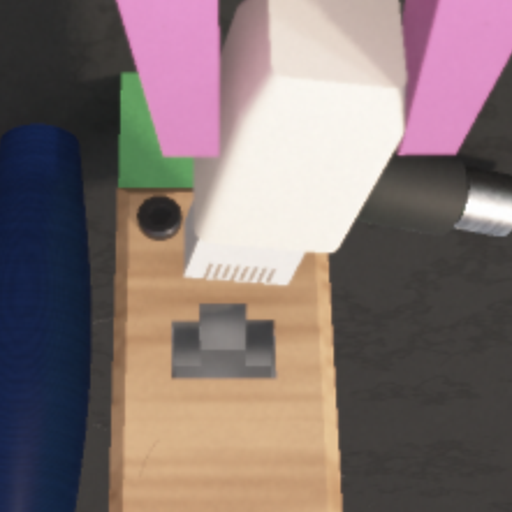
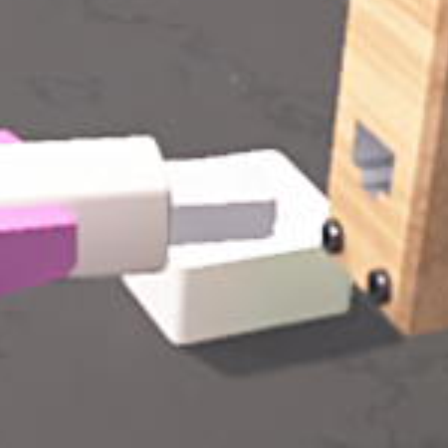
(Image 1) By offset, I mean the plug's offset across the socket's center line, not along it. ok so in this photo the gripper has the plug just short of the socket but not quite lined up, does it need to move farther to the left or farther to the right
farther to the left
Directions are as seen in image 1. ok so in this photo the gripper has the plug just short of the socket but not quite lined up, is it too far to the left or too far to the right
too far to the right
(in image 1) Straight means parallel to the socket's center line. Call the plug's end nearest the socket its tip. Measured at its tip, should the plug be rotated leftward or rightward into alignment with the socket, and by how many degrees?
Rightward, 11°
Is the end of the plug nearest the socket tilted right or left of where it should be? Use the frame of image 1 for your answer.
left
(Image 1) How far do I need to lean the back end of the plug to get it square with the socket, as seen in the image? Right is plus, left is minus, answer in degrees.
-11°
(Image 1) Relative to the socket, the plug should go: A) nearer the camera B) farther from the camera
A
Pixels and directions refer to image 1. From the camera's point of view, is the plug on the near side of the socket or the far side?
The far side.
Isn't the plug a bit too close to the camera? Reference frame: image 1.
No
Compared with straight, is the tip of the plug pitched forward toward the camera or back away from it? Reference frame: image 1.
The tip is pitched forward toward the camera.
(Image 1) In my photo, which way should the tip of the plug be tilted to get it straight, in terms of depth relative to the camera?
Away from the camera
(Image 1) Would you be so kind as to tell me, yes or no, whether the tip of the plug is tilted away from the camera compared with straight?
No
